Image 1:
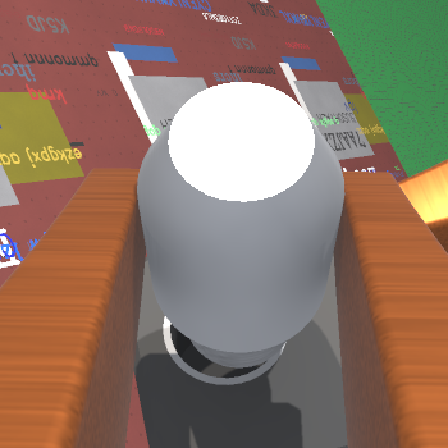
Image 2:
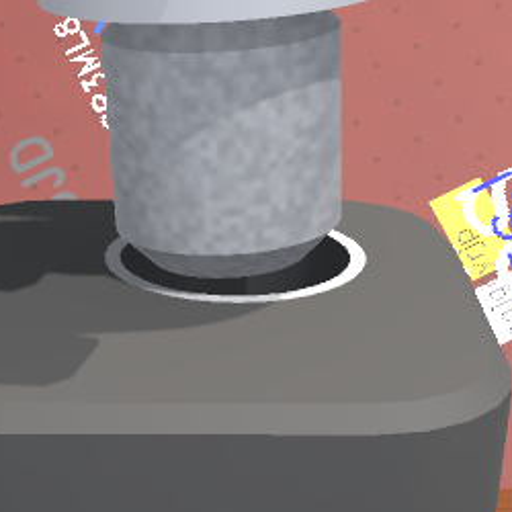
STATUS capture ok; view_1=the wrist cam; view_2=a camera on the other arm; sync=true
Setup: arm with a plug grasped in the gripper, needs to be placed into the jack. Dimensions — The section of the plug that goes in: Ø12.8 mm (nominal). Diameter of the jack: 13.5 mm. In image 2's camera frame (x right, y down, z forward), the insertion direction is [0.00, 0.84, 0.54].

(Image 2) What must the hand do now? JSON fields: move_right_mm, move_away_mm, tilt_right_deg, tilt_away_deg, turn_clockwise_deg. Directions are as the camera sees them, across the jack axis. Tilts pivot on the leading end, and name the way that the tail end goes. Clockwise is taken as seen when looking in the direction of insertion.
{"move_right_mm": 0.3, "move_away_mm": 1.6, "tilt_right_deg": 3, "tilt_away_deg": -1, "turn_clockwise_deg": 0}
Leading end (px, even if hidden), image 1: (238, 324)
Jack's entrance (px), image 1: (225, 327)
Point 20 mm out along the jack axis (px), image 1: (223, 238)
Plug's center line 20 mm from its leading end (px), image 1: (239, 243)
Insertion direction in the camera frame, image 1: [0.01, 0.53, 0.85]
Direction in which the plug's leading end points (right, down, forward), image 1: [0.01, 0.48, 0.88]
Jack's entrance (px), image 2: (234, 255)
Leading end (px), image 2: (229, 251)
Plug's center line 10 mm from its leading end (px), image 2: (221, 68)
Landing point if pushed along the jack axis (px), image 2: (229, 264)
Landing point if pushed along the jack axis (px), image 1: (238, 327)
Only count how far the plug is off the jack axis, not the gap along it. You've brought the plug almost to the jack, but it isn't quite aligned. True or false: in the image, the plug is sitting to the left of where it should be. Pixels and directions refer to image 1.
False
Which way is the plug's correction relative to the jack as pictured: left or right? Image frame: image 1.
Left
